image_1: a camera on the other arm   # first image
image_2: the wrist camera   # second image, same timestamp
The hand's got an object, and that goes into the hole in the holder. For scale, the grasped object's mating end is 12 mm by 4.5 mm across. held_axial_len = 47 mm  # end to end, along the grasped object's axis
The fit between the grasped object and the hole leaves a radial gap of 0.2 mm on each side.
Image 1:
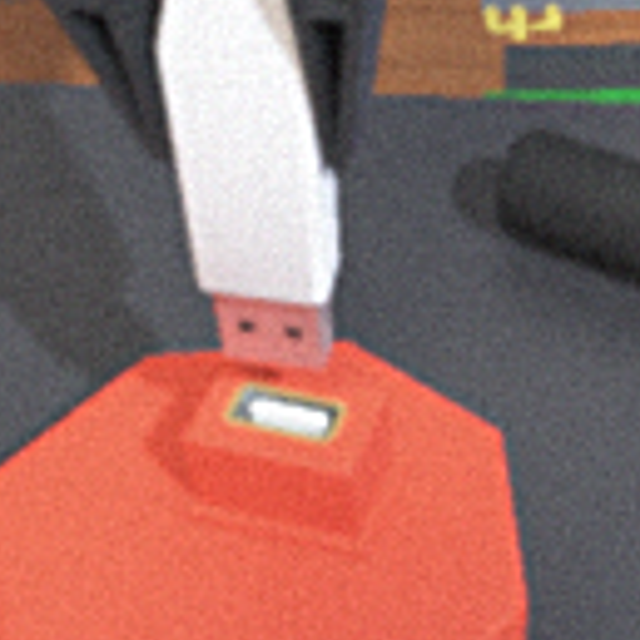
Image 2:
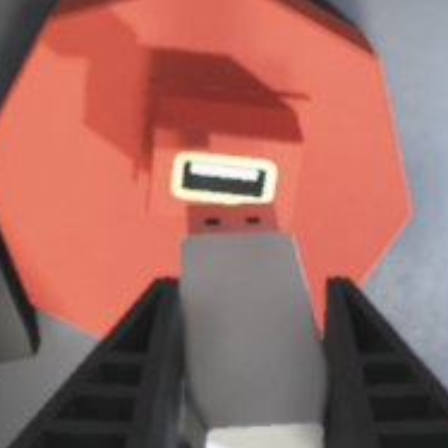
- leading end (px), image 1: (278, 350)
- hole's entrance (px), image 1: (285, 412)
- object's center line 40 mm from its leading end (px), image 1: (242, 48)
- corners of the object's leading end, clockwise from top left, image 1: (233, 330), (333, 343), (325, 371), (223, 357)
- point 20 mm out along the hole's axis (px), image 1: (263, 291)
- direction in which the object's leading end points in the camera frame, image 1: [-0.04, 0.59, 0.81]
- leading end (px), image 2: (229, 216)
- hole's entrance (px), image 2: (223, 179)
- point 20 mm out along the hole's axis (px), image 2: (226, 246)
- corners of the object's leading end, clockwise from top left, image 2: (185, 202), (274, 199), (273, 228), (186, 232)
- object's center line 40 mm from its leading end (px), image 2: (257, 401)
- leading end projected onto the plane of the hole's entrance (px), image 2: (228, 181)
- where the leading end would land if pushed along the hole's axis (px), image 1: (290, 415)
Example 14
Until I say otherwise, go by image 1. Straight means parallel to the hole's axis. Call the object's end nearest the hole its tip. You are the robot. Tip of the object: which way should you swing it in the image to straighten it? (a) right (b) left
a
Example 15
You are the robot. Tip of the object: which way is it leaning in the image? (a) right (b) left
b
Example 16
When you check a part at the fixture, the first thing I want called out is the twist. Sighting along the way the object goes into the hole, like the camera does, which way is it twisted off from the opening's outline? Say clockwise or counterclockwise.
counterclockwise
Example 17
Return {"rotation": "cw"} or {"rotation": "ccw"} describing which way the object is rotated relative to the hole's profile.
{"rotation": "ccw"}
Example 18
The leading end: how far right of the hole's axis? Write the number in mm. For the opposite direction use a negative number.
0.5
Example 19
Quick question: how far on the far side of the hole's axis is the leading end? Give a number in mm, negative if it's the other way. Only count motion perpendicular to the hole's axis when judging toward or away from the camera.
-0.5
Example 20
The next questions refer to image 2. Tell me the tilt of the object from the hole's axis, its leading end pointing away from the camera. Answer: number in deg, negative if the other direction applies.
-0.4
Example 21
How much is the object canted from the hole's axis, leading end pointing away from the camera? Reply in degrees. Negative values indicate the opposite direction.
-0.4
